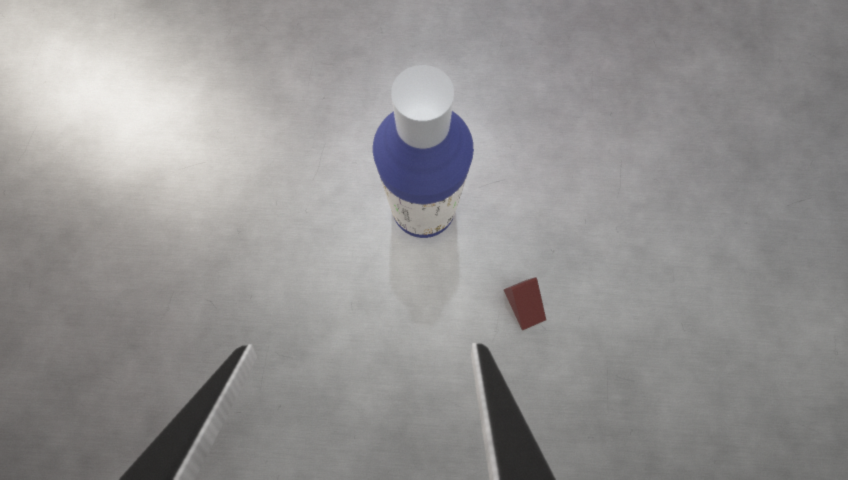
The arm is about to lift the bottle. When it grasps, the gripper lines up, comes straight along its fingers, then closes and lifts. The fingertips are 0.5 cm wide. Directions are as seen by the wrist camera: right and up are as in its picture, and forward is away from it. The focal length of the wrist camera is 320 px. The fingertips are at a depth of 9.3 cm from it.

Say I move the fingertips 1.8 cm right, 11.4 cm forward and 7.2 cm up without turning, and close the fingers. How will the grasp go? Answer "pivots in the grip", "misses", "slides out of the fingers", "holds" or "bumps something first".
holds

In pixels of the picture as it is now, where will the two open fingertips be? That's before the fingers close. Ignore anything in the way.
(376, 177) and (473, 177)

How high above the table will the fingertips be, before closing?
9.8 cm
